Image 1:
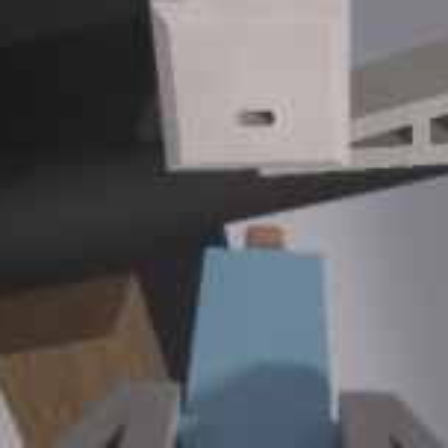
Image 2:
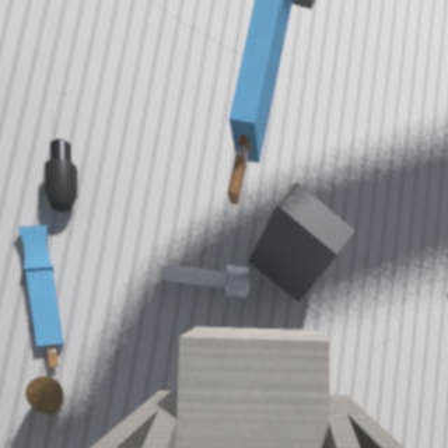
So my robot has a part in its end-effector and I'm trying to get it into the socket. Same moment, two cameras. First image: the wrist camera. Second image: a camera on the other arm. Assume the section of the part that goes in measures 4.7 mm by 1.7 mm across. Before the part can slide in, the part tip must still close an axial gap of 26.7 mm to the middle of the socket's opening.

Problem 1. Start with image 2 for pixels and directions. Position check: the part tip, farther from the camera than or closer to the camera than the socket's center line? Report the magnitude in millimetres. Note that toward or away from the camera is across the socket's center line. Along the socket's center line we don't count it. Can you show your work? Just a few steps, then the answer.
Image 2: tip at [233, 198], socket at [236, 343]
Image 1: tip at [265, 232], socket at [254, 118]
Let g be the gap along the axis, d the offset away from image 2's camera, and s the offset to the right in image 2
s ≈ -1.3 mm
In image 2 it looks 26.2 mm out along the axis: 0.97 g - 0.25 d = 26.2
In image 1 it looks 1.7 mm across the axis (right is positive): -0.99 d - 0.12 s = 1.7
Solving: g = 26.6 mm, d = -1.6 mm
Answer: 1.6 mm closer
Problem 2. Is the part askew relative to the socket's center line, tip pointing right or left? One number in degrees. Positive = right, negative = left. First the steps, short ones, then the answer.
Tip at [233, 198]
30 mm back along its center line: [264, 50]
If it were straight, that would be at [236, 47]
The difference has a component of 27.5 px right
At about 5.34 px/mm, that's 27.5 / 5.34 = 5.1 mm
Its rear end leans asin(5.1 / 30) = 10° that way, so its tip points left
Answer: -10
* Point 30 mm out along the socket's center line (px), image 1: [250, 238]
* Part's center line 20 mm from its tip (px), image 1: [262, 302]
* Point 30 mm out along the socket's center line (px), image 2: [240, 186]
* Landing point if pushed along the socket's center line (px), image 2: [229, 341]
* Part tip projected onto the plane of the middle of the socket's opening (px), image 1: [267, 126]
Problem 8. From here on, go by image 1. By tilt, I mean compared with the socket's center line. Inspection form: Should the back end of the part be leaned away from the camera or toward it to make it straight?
The back end should be leaned 10° away from the camera.
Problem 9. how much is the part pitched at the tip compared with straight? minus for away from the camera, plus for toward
-10°
